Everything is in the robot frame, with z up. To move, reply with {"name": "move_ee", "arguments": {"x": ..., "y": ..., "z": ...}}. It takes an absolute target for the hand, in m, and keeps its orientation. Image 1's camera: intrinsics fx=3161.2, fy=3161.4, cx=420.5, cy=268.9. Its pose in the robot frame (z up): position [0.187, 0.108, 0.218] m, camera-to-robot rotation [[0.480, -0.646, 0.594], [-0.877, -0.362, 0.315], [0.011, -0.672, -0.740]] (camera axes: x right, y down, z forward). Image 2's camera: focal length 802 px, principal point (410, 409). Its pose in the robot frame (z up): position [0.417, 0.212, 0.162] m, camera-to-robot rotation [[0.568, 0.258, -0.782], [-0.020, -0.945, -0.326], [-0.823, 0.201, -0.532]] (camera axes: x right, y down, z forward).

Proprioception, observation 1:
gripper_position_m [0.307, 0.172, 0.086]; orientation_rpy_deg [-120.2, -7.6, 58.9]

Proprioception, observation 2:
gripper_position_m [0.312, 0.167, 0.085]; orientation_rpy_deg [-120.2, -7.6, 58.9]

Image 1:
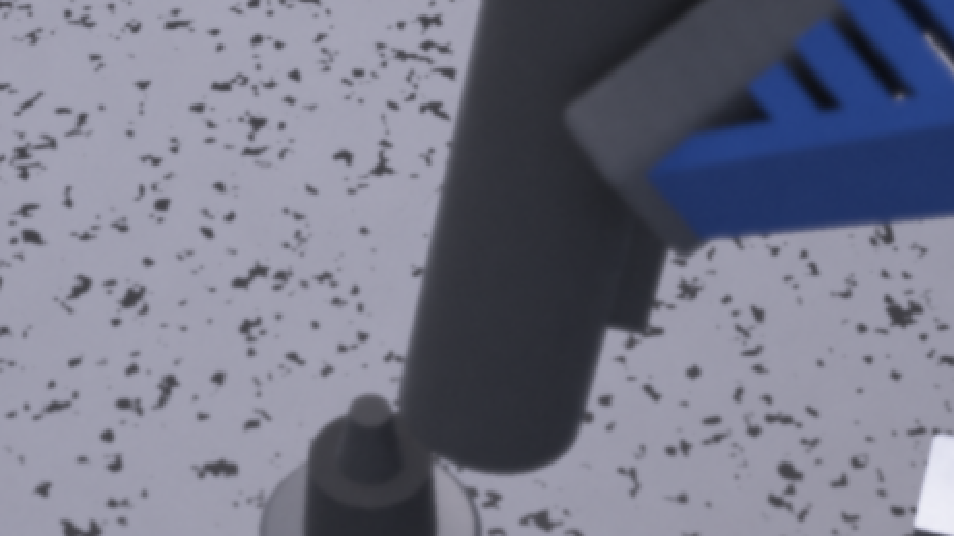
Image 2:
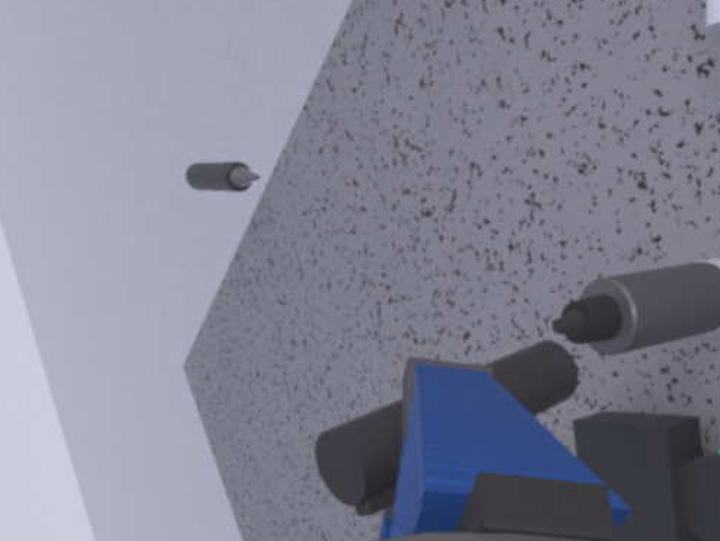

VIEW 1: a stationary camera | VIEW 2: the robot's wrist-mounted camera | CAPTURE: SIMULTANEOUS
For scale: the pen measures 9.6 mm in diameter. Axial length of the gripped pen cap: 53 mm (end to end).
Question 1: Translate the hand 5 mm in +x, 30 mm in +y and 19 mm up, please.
{"name": "move_ee", "arguments": {"x": 0.317, "y": 0.197, "z": 0.104}}

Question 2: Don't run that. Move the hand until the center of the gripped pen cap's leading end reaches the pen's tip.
{"name": "move_ee", "arguments": {"x": 0.310, "y": 0.175, "z": 0.082}}

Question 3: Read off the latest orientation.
[-120.2, -7.6, 58.9]

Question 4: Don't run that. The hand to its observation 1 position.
{"name": "move_ee", "arguments": {"x": 0.307, "y": 0.172, "z": 0.086}}
